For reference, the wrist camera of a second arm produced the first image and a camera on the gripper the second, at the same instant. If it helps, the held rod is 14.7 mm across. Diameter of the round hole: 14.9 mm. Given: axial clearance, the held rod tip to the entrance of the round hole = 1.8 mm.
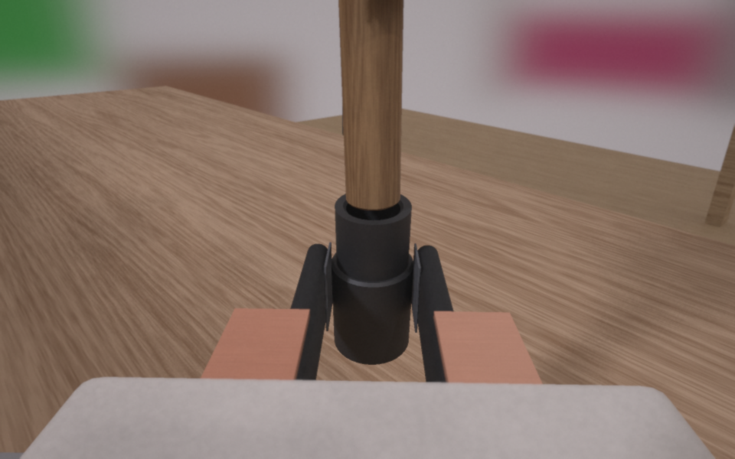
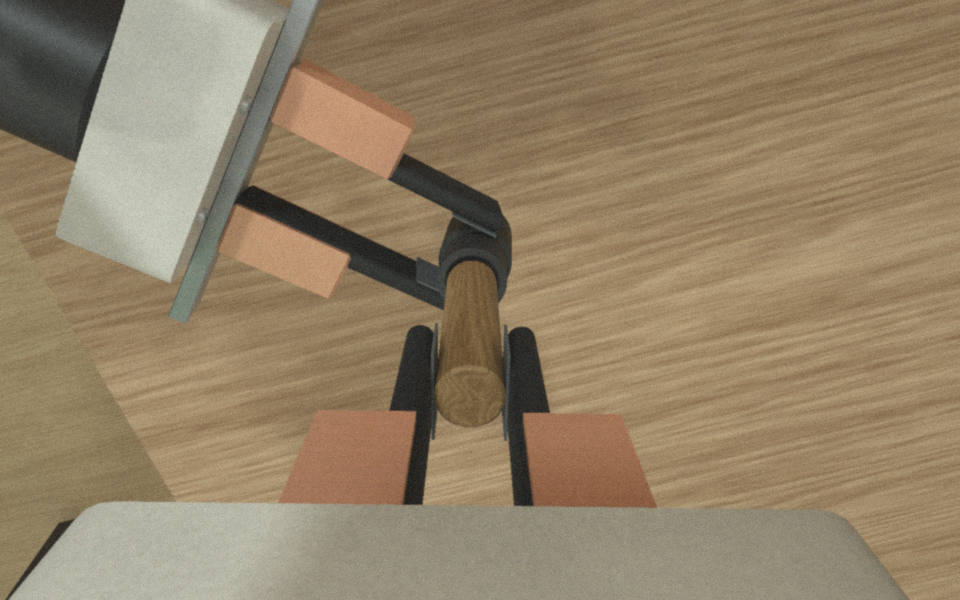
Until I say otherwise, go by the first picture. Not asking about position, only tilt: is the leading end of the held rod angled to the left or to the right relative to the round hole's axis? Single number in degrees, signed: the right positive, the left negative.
+1.2

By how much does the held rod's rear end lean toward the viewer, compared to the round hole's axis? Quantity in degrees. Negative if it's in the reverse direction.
-2.5

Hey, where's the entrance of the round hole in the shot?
(373, 205)

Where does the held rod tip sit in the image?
(373, 199)

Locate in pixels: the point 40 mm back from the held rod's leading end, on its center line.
(371, 43)

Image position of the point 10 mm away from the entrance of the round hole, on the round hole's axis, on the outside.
(373, 171)

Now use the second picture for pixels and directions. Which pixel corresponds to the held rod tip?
(471, 283)

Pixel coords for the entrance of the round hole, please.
(472, 281)

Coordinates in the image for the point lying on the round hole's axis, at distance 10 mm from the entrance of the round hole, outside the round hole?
(470, 293)

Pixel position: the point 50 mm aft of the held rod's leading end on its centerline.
(470, 360)

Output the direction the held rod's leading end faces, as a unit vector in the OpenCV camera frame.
[-0.01, -0.37, 0.93]

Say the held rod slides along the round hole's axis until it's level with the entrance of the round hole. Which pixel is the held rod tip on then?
(472, 281)

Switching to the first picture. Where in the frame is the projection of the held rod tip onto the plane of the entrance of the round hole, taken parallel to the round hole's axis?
(373, 205)
